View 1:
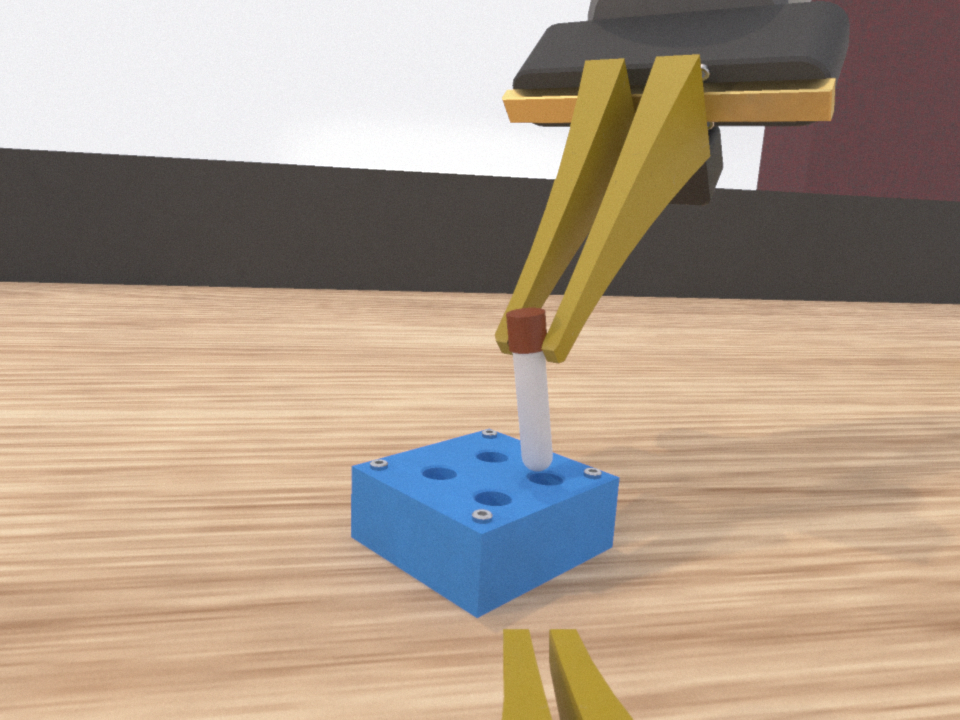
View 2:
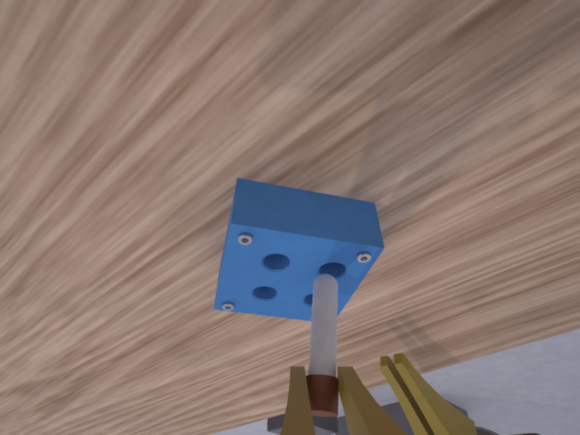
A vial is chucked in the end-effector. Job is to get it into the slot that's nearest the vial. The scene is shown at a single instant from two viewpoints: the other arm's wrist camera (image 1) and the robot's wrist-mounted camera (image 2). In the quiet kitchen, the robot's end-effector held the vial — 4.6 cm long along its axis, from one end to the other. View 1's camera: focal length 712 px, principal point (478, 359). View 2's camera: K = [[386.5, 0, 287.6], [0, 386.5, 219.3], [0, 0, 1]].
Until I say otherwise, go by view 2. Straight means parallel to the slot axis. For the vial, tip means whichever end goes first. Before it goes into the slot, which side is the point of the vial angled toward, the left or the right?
It's angled toward the right.

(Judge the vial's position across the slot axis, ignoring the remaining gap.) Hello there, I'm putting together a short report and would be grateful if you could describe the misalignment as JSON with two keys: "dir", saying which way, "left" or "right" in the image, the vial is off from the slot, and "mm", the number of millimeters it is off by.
{"dir": "left", "mm": 3}

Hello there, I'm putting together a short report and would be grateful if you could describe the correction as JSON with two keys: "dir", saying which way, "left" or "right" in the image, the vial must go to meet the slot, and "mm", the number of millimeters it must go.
{"dir": "right", "mm": 3}

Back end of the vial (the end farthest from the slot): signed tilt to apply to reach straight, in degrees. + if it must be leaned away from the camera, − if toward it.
-7°

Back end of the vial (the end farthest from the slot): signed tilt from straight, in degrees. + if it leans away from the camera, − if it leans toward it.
7°
